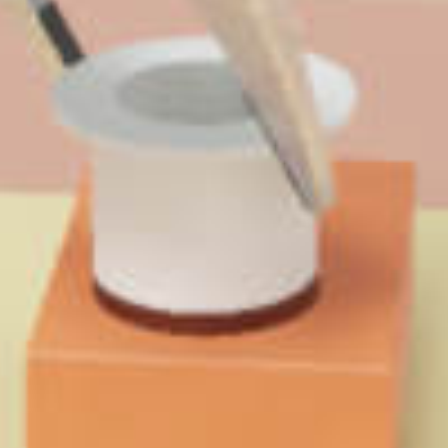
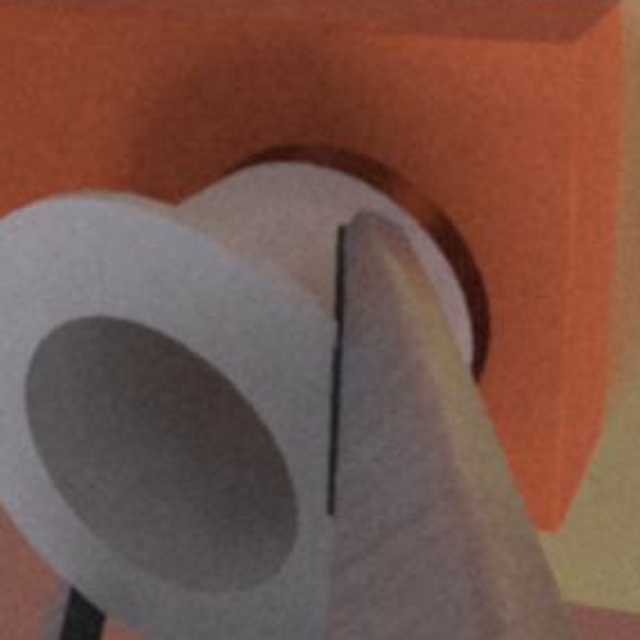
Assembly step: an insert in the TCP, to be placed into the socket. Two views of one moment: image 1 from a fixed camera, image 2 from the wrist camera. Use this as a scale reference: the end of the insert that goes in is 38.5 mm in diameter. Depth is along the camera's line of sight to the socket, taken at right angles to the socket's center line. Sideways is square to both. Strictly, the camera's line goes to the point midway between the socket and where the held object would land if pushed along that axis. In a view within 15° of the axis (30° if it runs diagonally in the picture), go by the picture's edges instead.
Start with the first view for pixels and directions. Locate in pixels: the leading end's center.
[204, 265]
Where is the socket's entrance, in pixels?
[206, 287]
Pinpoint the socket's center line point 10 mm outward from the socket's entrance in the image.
[205, 234]
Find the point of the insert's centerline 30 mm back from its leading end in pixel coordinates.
[203, 103]
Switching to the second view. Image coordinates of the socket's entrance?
[329, 303]
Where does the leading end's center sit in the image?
[312, 320]
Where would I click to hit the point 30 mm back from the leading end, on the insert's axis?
[163, 453]
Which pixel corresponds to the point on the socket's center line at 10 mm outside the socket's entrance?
[288, 340]
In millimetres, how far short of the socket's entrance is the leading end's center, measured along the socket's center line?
4.1 mm
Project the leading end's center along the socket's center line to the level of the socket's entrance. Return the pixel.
[328, 305]
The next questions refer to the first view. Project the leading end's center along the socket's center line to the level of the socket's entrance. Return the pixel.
[204, 287]
